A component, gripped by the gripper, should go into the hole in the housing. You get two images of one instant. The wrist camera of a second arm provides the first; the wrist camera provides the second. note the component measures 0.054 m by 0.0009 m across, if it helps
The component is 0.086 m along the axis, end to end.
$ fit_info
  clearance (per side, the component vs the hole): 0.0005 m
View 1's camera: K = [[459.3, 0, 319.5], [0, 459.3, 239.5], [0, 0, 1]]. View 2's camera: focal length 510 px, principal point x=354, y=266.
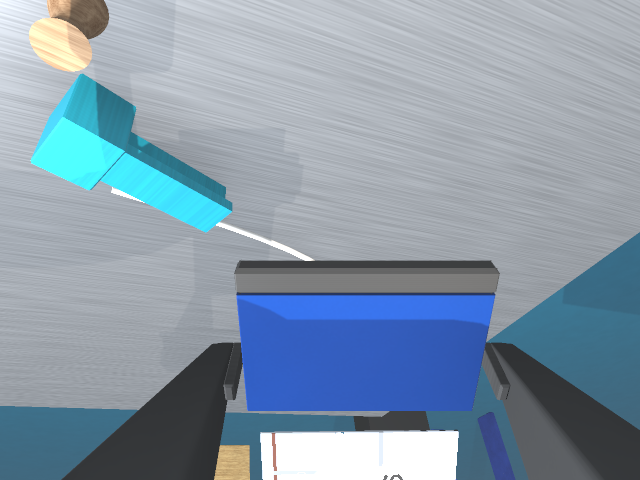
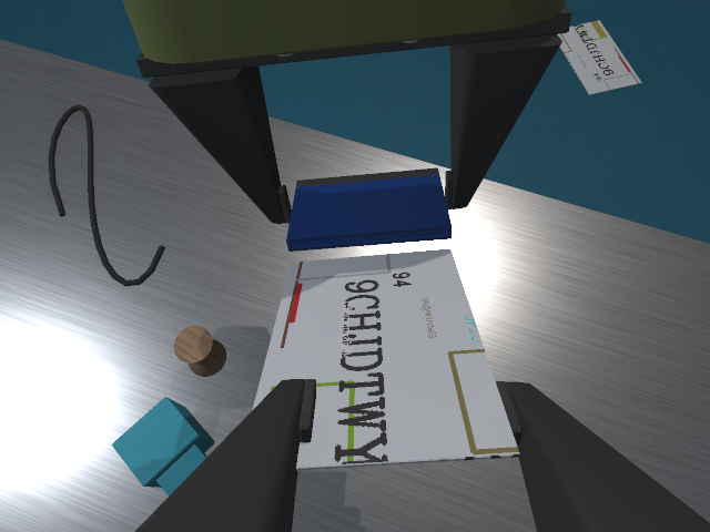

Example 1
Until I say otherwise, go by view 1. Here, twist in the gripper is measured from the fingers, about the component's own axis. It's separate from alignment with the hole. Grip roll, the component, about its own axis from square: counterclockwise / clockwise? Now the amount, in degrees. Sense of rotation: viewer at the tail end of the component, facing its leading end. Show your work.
Across its leading end, its midline runs from x=265, y=432 to x=453, y=430
Square in the fingers, that would run from x=264, y=439 to x=449, y=423
So it's rolled about 6° counterclockwise
Final answer: Counterclockwise, 6°

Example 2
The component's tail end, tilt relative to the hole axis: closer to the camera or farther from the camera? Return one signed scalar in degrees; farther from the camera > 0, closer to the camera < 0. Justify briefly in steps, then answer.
Leading end at x=359, y=431
10 mm back along its center line: x=358, y=462
If it were straight, that would be at x=357, y=456
The difference has a component of 6.1 px closer to the camera
At about 3.08 px/mm, that's 6.1 / 3.08 = 2.0 mm
Its tail end leans asin(2.0 / 10) = 12° that way, so its leading end points farther from the camera
Final answer: -12

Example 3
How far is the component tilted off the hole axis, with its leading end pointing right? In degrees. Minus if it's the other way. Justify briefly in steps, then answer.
Leading end at x=359, y=431
10 mm back along its center line: x=358, y=462
If it were straight, that would be at x=357, y=456
The difference has a component of 1.3 px right
At about 3.59 px/mm, that's 1.3 / 3.59 = 0.4 mm
Its tail end leans asin(0.4 / 10) = 2° that way, so its leading end points left
Final answer: -2
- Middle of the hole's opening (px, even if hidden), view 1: x=359, y=402
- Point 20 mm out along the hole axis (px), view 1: x=356, y=455
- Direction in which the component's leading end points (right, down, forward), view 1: [-0.01, -0.97, -0.25]
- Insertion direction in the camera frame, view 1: [0.00, -0.90, -0.44]
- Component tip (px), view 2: x=370, y=256
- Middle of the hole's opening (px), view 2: x=368, y=239
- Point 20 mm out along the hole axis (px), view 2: x=369, y=276
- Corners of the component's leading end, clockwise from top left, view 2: x=295, y=261, x=446, y=248, x=446, y=251, x=295, y=263
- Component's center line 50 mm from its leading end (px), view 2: x=372, y=347
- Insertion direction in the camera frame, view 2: [0.01, -0.64, 0.76]
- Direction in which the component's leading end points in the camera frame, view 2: [0.01, -0.48, 0.88]
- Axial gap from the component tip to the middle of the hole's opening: 10.1 mm
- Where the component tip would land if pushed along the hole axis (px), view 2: x=369, y=238
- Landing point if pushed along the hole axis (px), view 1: x=360, y=404

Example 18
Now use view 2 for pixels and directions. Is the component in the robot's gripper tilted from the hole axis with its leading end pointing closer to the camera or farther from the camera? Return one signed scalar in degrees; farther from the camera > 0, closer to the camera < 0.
12
